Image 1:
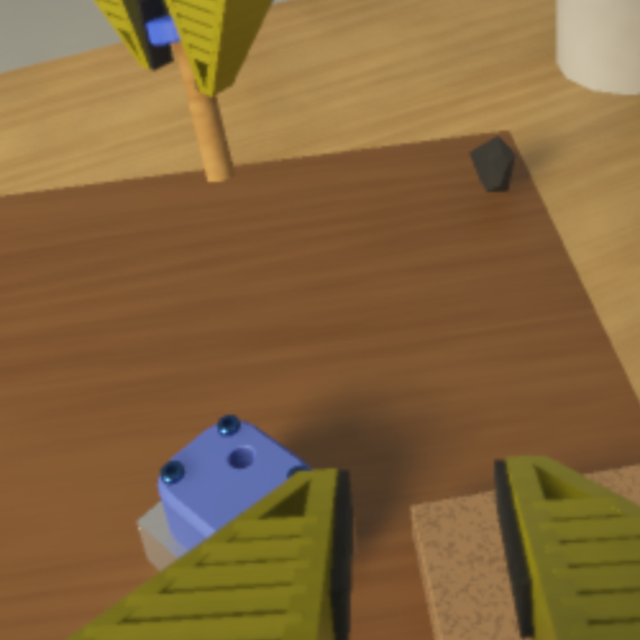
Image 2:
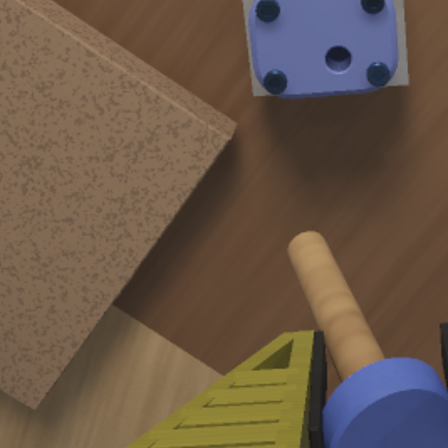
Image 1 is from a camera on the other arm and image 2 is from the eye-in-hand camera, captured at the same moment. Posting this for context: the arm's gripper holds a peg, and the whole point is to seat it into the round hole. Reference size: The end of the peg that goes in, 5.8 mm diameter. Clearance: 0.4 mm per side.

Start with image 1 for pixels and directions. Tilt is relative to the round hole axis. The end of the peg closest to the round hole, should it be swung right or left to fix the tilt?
It should be swung left.
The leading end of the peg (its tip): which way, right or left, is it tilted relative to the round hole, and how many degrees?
Right, 2.9°
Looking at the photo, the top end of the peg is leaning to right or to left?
left
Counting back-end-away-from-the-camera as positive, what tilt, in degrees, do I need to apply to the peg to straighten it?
-19.6 degrees
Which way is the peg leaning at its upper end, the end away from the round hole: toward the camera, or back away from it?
Back away from it
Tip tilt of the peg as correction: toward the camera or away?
As correction, the tip should be tilted 19.6° away from the camera.
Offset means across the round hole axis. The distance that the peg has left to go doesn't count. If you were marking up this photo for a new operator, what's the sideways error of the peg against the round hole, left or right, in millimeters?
Right, 7 mm
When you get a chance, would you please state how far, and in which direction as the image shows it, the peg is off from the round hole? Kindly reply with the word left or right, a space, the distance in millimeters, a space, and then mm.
right 7 mm
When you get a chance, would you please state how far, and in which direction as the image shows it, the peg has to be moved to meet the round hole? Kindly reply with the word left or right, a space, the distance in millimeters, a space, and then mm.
left 7 mm
